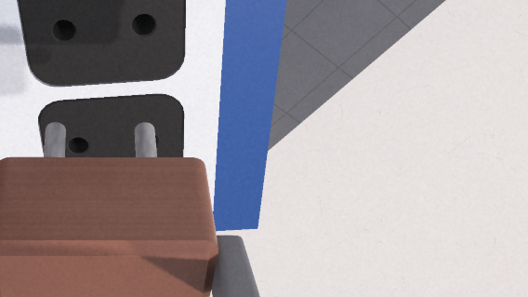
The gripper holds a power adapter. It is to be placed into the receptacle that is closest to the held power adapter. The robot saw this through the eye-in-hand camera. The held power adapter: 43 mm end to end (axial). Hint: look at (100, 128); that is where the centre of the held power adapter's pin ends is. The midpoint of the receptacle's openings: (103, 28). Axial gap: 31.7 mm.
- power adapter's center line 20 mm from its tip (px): (100, 193)
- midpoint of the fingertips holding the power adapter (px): (101, 250)
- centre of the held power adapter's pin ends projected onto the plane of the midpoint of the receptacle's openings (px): (98, 46)
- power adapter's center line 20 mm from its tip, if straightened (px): (101, 193)
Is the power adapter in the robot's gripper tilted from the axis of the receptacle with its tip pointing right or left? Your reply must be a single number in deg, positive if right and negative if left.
0
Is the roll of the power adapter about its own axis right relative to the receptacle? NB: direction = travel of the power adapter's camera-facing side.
yes
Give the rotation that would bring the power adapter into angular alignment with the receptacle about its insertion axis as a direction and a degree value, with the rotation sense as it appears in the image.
anticlockwise 5 deg
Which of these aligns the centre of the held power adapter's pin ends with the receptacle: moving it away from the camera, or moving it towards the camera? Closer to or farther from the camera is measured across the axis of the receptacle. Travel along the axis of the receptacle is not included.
towards
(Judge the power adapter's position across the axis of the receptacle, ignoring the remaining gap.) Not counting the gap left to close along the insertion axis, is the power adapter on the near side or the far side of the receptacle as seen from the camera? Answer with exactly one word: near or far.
far
